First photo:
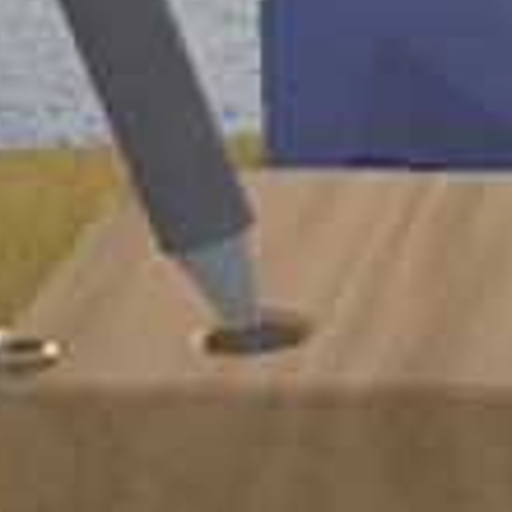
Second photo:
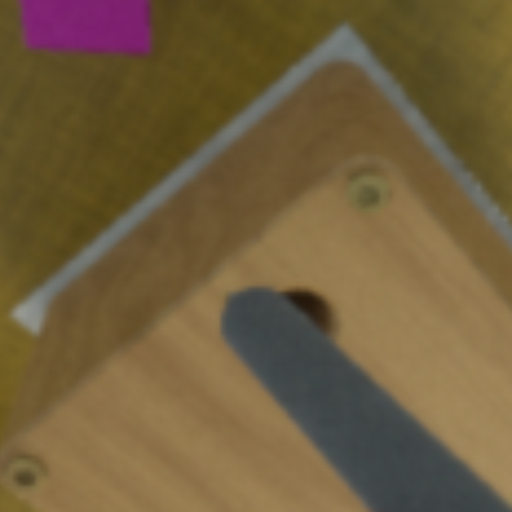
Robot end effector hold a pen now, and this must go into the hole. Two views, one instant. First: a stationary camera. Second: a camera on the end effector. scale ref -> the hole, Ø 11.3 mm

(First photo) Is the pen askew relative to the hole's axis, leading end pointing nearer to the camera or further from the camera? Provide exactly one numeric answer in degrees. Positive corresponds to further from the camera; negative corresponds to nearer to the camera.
-11
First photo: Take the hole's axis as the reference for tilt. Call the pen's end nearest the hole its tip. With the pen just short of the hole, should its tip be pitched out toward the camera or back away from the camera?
Back away from the camera
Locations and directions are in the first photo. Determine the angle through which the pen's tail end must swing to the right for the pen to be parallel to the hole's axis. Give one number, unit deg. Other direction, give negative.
+15
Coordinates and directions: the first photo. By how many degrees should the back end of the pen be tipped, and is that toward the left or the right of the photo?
15°, toward the right.
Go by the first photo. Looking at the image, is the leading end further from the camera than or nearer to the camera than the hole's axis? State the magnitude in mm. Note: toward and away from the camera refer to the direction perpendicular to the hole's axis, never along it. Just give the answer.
11.9 mm nearer
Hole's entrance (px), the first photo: [252, 331]
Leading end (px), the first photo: [257, 354]
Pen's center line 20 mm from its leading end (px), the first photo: [186, 180]
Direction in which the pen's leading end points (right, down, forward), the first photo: [0.30, 0.90, 0.31]
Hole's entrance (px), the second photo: [298, 323]
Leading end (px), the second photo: [229, 294]
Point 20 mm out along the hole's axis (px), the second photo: [303, 387]
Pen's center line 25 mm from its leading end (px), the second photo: [282, 348]
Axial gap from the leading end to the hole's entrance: 2.2 mm
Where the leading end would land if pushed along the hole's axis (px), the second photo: [230, 287]
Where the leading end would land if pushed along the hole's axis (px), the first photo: [259, 373]
